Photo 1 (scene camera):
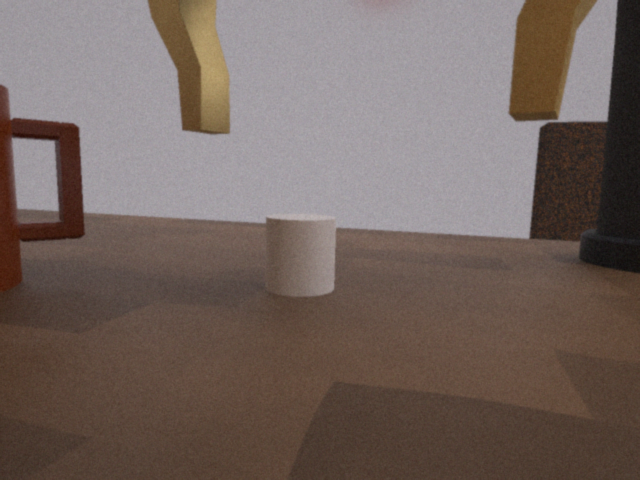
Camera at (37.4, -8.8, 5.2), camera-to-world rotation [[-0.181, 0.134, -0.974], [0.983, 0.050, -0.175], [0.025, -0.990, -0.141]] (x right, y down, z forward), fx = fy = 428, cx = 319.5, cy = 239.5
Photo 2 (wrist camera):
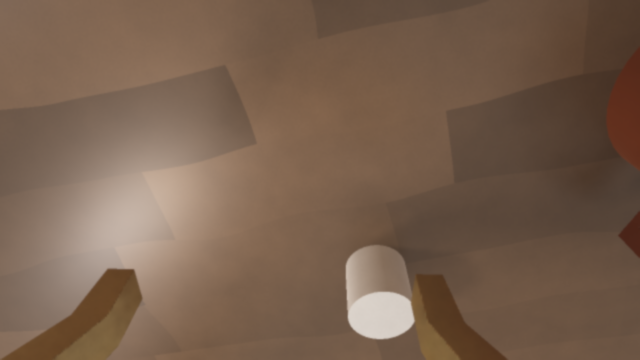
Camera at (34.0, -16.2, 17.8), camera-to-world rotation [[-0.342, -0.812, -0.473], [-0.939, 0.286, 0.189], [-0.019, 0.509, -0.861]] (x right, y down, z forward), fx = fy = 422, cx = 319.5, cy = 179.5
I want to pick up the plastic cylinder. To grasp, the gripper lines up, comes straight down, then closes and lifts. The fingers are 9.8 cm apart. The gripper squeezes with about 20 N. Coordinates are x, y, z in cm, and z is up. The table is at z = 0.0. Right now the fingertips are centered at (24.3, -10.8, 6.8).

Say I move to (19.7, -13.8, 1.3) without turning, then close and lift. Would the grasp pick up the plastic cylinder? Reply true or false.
false
